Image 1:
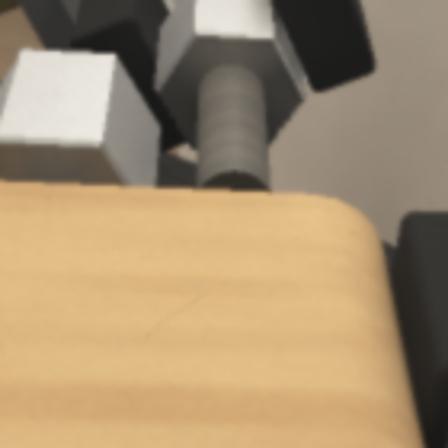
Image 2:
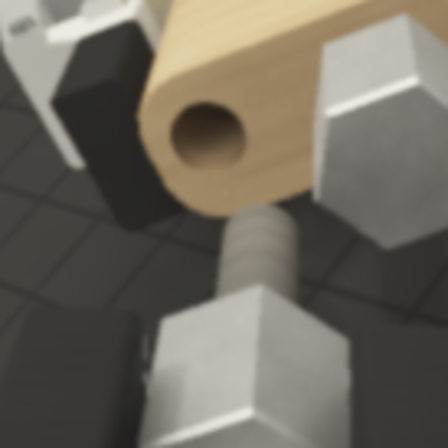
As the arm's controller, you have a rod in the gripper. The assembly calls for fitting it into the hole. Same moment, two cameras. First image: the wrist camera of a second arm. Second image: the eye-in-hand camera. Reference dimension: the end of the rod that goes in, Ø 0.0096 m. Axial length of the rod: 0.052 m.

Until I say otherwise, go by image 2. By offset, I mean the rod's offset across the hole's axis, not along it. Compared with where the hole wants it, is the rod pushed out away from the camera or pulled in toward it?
Pushed out
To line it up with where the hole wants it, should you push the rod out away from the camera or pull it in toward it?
Pull in
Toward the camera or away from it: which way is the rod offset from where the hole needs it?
Away
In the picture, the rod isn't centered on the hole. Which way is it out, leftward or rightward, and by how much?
Rightward, 8.7 mm
